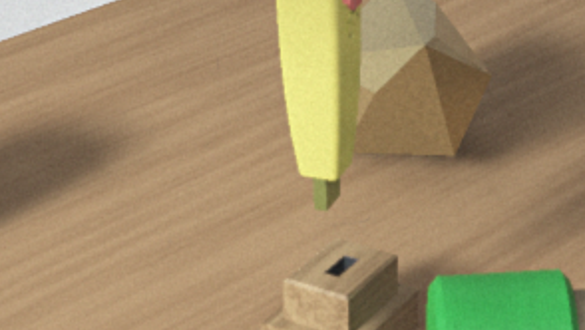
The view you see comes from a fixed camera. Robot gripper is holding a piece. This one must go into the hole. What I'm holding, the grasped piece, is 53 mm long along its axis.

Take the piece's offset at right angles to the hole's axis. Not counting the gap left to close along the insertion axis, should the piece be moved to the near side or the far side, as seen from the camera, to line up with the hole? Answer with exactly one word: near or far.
far
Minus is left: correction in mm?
1.6 mm
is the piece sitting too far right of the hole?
no
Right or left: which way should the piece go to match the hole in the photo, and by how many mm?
Right, 1.6 mm
